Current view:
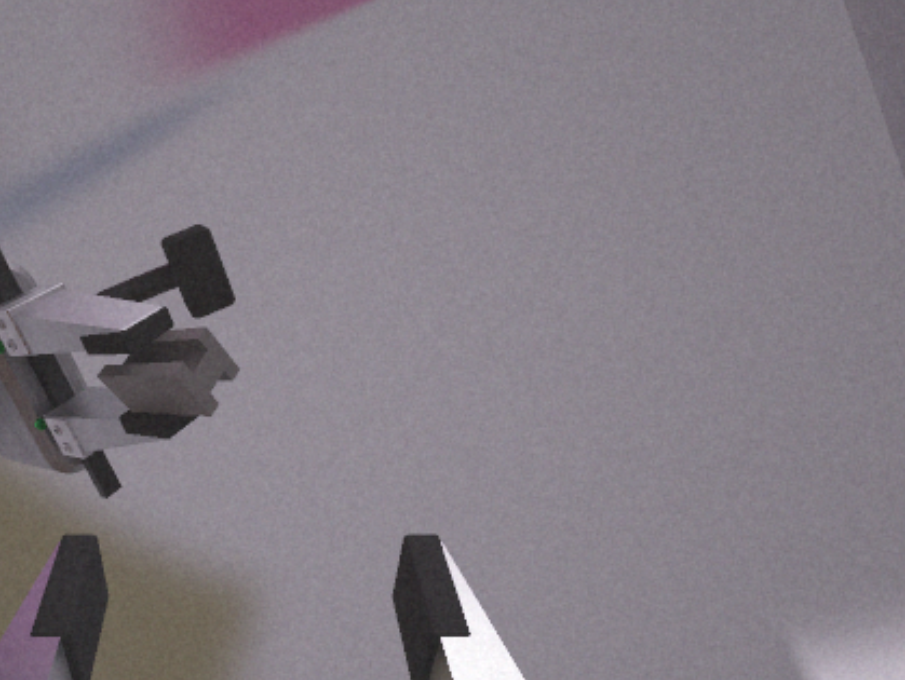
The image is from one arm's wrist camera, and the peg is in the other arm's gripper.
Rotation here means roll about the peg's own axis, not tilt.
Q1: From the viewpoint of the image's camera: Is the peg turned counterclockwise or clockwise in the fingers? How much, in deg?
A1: Counterclockwise, 20 degrees

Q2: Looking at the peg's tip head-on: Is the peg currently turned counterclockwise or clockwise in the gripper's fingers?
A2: Counterclockwise
